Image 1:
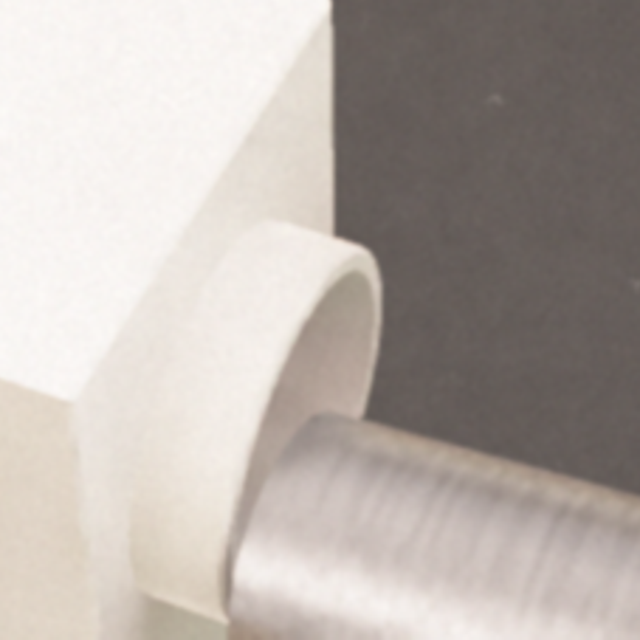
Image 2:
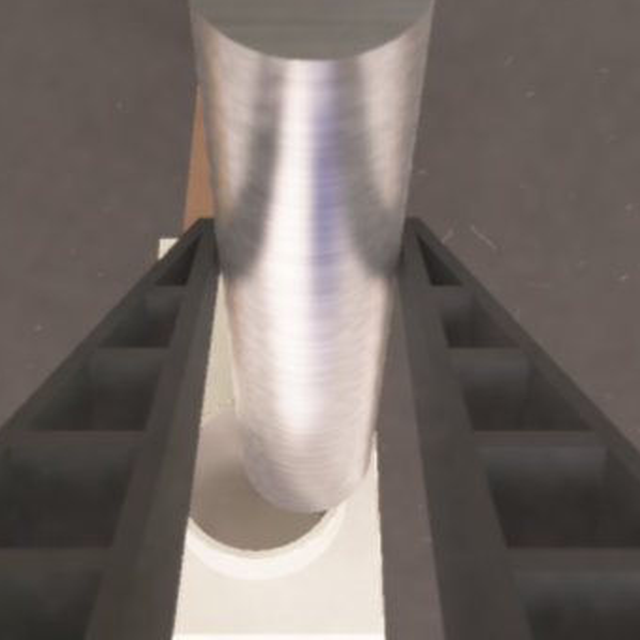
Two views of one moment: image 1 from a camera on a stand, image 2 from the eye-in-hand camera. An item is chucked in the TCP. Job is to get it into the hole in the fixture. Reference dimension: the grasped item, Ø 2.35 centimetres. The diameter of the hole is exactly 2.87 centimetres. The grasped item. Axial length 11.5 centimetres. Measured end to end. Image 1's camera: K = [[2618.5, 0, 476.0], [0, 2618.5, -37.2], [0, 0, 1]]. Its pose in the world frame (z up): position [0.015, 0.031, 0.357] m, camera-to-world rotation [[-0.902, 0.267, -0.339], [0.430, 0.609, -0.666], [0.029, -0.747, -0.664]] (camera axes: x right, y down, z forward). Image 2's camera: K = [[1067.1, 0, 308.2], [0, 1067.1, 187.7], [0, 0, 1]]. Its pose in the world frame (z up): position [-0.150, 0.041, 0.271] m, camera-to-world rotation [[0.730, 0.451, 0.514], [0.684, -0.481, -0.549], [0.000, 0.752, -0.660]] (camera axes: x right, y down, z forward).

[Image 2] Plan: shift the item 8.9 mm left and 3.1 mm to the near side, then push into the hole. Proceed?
Not yet. Tilt the item's tail end 5° to the far side, pivoting on its tip. Then make that move, and slide it straight in.
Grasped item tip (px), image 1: (292, 552)
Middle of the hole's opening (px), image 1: (306, 436)
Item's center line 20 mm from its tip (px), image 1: (522, 621)
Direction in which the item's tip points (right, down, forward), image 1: [-0.93, -0.20, 0.32]
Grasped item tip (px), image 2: (306, 449)
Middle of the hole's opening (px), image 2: (258, 473)
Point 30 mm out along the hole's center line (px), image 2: (251, 387)
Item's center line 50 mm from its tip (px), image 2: (308, 312)
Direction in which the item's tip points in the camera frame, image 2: [-0.01, 0.59, 0.81]
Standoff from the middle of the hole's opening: 2.6 mm
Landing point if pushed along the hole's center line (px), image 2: (306, 455)
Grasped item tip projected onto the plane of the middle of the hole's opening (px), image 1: (263, 542)
